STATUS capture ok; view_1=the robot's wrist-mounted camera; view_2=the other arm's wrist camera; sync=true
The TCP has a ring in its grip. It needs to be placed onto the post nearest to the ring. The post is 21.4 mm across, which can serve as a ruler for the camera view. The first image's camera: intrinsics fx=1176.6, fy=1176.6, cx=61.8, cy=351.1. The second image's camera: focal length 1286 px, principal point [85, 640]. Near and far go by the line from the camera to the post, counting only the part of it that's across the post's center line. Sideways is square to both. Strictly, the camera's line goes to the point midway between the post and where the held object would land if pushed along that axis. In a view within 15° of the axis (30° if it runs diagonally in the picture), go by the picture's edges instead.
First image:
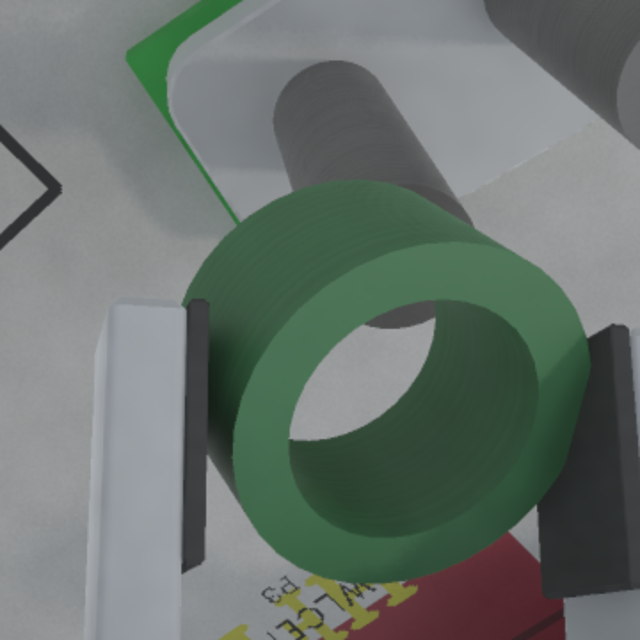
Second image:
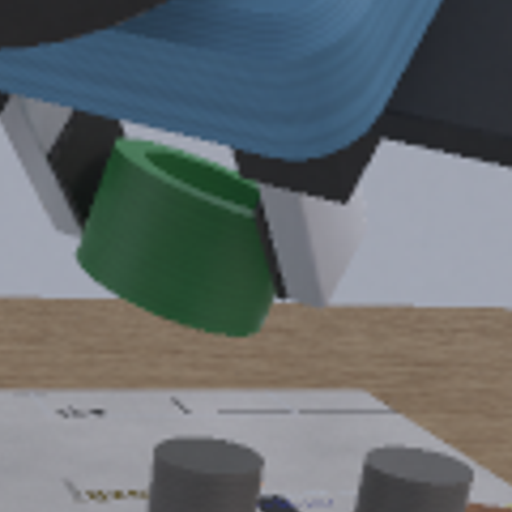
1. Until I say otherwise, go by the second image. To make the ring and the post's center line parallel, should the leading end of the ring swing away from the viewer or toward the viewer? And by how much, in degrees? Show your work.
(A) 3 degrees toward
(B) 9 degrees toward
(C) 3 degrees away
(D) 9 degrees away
If it were straight, the ring would be seen about 78° from end-on
It's seen about 75° from end-on
Its back end leans 78 - 75 = 3° toward the viewer, so its leading end points away from the viewer
Final answer: A

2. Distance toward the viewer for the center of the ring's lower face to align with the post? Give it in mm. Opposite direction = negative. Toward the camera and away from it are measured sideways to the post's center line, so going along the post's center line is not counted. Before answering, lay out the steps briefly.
The second image: leading end at [168, 290], post at [209, 454]
The first image: leading end at [328, 338], post at [397, 258]
Let g be the gap along the axis, d the offset away from the second image's camera, and s the offset to the right in the second image
s ≈ -11.5 mm
In the second image it looks 29.4 mm out along the axis: 0.95 g + 0.32 d + 0.01 s = 29.4
In the first image it looks 5.1 mm out along the axis: 0.43 g - 0.9 d + 0.11 s = 5.1
Solving: g = 28.8 mm, d = 6.7 mm
Final answer: 6.7

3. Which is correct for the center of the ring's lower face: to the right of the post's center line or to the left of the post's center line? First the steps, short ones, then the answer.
Leading end at [168, 290], post at [209, 454]
Gap along the axis ≈ 28.8 mm
Pushed straight on, it lands at [152, 437]
Its miss has a component of 58.9 px to the left
Scale that way ≈ 5.1 px/mm
Offset = 58.9 / 5.1 = 11.5 mm
Final answer: left
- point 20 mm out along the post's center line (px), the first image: [428, 323]
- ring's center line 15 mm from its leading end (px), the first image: [386, 396]
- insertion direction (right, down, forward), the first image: [0.07, -0.46, 0.89]
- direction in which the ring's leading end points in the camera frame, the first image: [-0.20, -0.40, 0.89]
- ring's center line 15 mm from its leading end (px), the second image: [199, 214]
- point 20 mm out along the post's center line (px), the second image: [223, 352]
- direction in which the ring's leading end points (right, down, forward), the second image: [-0.34, 0.80, 0.50]
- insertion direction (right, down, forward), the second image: [-0.09, 0.89, 0.46]
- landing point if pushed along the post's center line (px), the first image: [300, 243]
